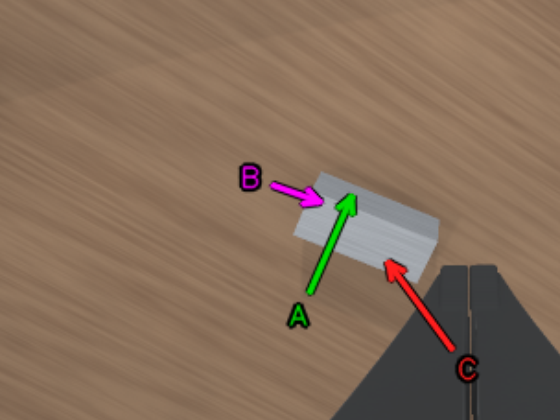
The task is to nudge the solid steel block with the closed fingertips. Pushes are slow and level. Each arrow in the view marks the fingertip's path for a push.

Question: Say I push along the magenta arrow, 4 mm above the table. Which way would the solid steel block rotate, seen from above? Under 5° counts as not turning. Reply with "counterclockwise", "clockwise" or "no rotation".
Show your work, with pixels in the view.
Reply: The push goes from [273, 185] to [319, 201].
In the view, it goes mostly right.
The center of mass is at [368, 226]. Projected to the push's height, it's at [370, 220].
The push's line passes through the center of mass.
Pushing right, through the center of mass, slides it with almost no turn.
Answer: no rotation
